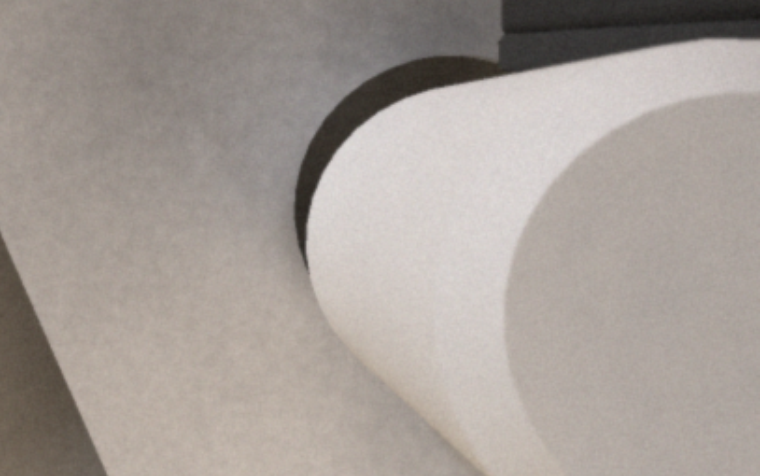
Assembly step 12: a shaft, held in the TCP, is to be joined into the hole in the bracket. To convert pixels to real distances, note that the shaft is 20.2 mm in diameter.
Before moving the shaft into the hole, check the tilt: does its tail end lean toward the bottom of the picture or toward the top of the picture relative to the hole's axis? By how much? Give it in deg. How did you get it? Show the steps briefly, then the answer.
Tip at (464, 242)
30 mm back along its center line: (611, 284)
If it were straight, that would be at (611, 311)
The difference has a component of 27.5 px toward the top of the picture
At about 22.16 px/mm, that's 27.5 / 22.16 = 1.2 mm
Its tail end leans asin(1.2 / 30) = 2° that way, so its tip points toward the bottom of the picture
Answer: Up, 2 deg

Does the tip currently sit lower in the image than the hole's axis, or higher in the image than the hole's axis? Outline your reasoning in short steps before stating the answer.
Tip at (464, 242), hole at (454, 209)
Gap along the axis ≈ 2.7 mm
Pushed straight in, it lands at (455, 238)
Its miss has a component of 28.5 px toward the bottom of the picture
Scale that way ≈ 15.04 px/mm
Offset = 28.5 / 15.04 = 1.9 mm
Answer: Lower

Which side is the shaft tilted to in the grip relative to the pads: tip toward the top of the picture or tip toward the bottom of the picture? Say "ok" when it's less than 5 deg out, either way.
ok

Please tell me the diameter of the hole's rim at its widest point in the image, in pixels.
327 px

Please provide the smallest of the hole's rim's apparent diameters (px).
307 px

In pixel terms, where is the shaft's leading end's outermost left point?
(334, 240)

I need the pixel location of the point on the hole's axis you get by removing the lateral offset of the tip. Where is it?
(463, 213)
